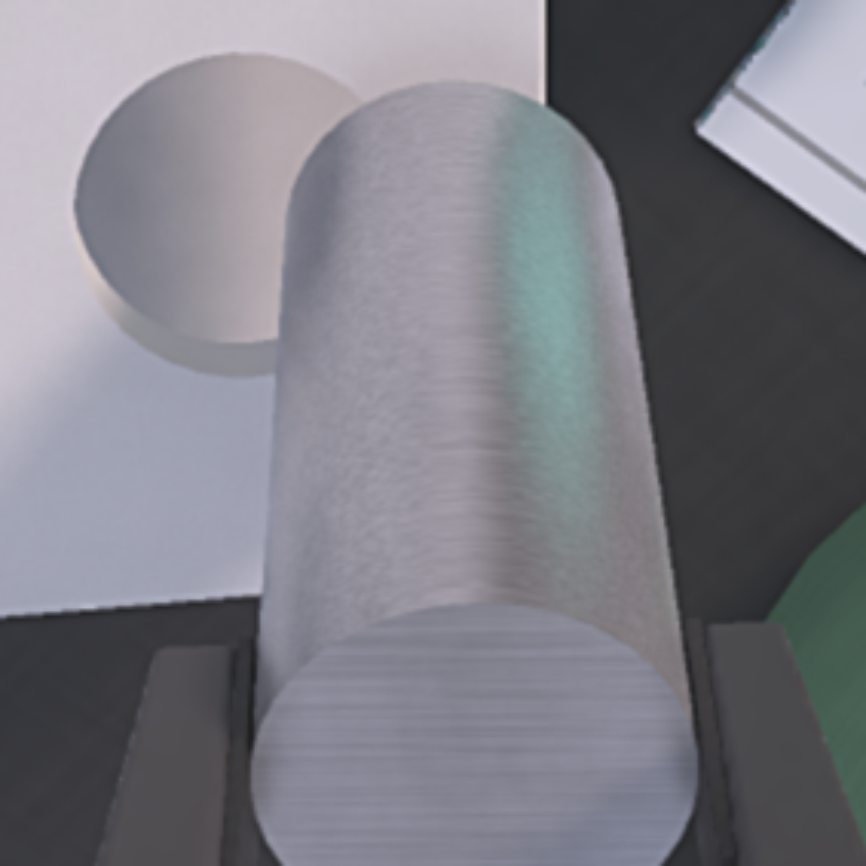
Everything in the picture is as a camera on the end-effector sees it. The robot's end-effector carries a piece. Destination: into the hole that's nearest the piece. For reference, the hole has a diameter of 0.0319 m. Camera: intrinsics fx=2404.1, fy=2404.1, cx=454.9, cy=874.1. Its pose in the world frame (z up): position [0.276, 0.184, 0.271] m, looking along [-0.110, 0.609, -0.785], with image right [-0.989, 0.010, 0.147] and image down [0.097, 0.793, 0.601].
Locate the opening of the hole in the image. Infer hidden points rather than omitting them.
(243, 222)

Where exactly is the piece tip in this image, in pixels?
(452, 241)

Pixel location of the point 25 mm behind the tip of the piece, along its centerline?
(458, 384)

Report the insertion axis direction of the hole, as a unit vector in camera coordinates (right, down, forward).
[-0.15, -0.60, 0.79]

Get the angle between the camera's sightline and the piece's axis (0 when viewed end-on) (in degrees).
28

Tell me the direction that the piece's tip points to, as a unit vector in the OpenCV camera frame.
[-0.02, -0.68, 0.73]

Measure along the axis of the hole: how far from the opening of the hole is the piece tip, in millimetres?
6.8 mm

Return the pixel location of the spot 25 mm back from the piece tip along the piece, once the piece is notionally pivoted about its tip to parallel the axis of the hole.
(495, 357)

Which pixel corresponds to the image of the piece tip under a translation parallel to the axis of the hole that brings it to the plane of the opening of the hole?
(441, 212)

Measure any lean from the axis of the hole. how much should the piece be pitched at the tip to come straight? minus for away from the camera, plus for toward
-4°

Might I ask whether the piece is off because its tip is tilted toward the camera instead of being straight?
Yes

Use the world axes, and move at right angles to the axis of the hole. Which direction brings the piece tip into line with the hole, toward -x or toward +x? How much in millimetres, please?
18.8 mm +x

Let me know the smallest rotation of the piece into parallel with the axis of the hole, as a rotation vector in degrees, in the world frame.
[6, -7, 0]

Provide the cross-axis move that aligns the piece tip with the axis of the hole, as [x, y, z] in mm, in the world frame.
[18.8, -0.4, 0.0]

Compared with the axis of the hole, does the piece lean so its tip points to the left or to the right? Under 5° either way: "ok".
right

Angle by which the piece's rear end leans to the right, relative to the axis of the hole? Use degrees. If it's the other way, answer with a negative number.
-8

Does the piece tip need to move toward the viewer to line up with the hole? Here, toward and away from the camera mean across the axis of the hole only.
yes
